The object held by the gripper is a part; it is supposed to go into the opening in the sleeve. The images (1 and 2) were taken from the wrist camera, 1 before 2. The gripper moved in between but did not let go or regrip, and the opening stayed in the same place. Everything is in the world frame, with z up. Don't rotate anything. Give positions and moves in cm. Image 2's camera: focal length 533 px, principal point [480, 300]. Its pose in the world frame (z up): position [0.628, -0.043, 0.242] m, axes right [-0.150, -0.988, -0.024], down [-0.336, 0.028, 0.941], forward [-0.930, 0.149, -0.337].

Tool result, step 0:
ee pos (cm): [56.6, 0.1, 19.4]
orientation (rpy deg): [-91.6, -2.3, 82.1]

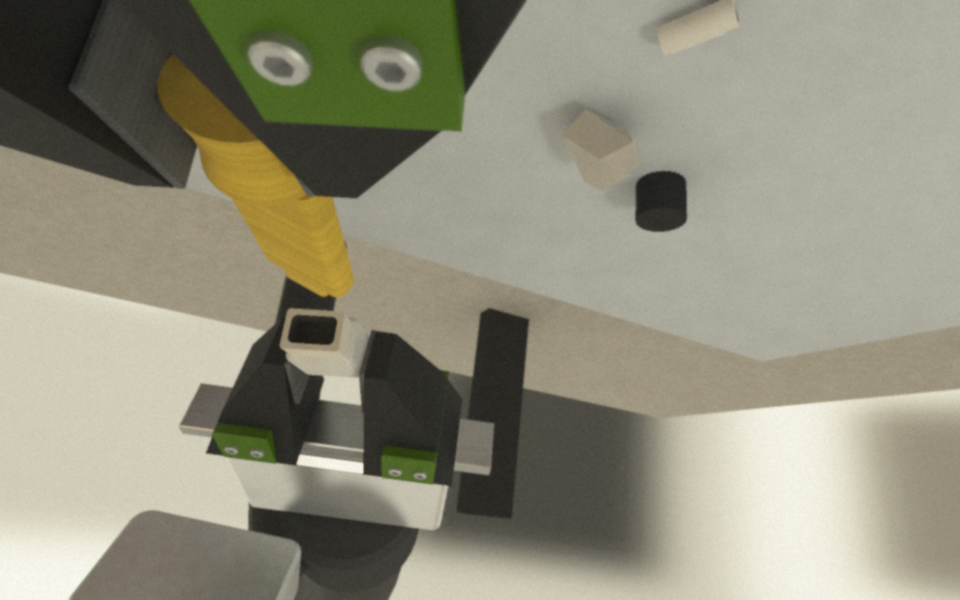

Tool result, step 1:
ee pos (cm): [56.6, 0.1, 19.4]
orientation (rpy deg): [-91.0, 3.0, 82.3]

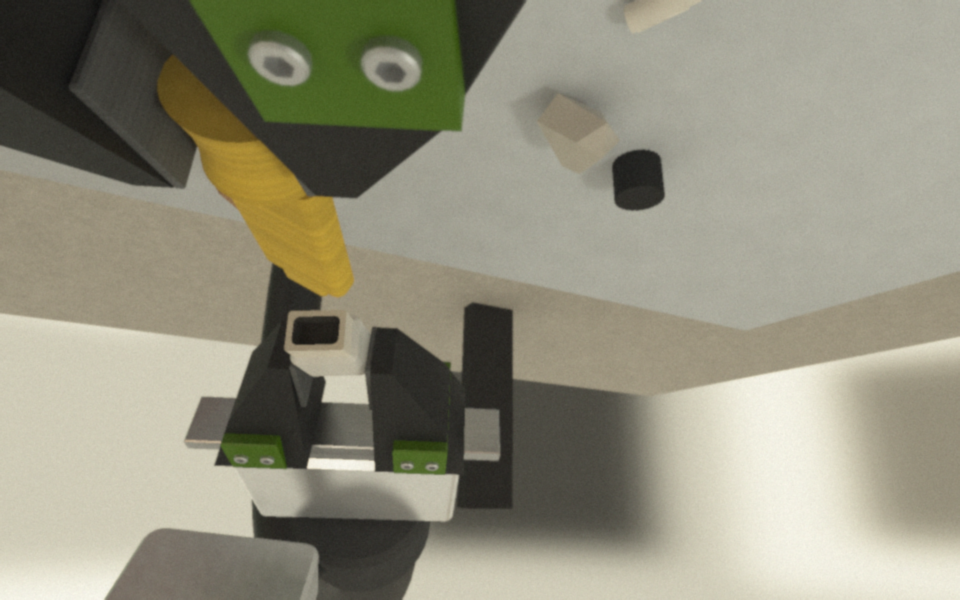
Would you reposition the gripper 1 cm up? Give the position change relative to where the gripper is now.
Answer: [0.0, 0.0, 1.0]

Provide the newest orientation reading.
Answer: [-91.0, 3.0, 82.3]
